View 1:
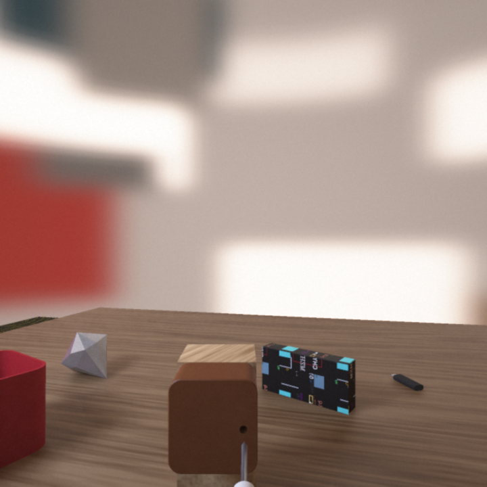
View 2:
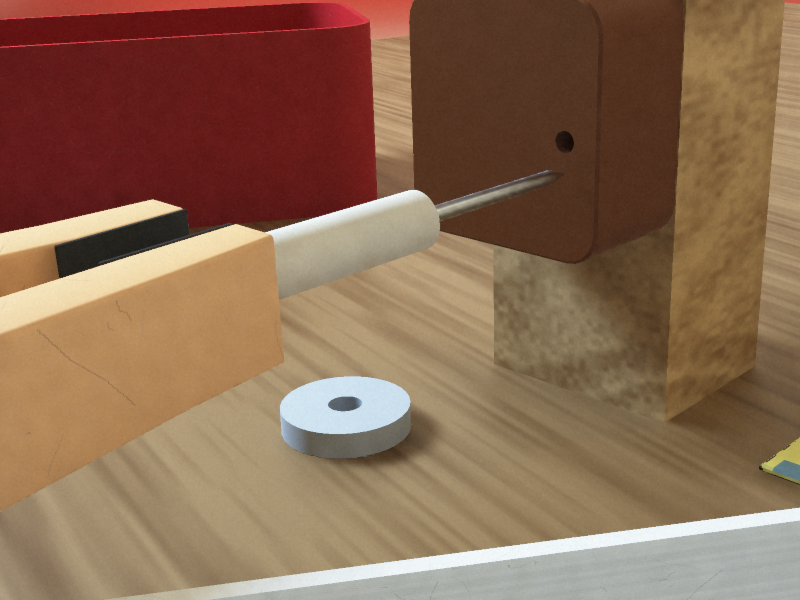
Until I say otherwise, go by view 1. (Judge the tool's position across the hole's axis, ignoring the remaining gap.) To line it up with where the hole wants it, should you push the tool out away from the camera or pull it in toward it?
Pull in
